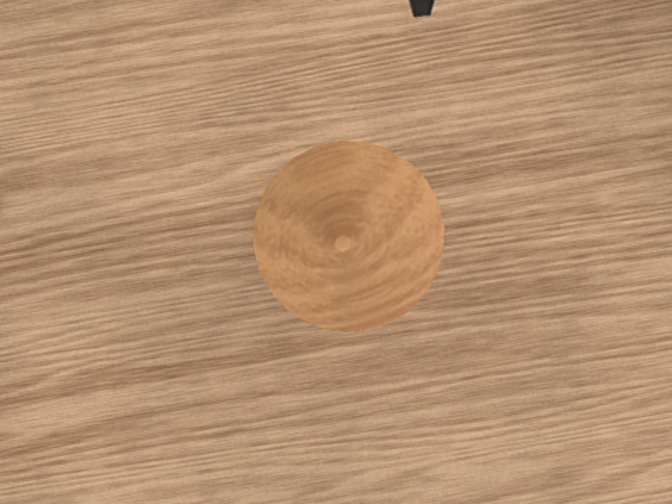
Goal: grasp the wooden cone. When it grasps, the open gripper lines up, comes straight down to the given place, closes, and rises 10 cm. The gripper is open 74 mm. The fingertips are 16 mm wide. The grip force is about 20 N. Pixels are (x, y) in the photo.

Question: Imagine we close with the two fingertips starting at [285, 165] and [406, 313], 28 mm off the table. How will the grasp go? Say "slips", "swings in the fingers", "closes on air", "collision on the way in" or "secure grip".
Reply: slips
